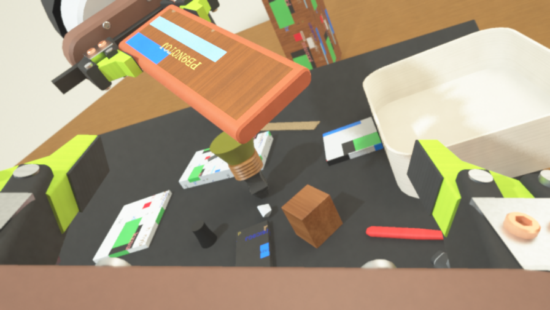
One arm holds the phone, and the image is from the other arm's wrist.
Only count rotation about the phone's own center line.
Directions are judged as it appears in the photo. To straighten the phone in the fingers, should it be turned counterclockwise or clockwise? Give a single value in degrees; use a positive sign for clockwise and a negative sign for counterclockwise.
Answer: 2.4
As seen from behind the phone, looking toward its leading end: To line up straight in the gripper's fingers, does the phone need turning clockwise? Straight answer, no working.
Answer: No
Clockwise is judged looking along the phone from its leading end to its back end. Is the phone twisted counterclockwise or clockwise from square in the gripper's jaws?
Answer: Counterclockwise
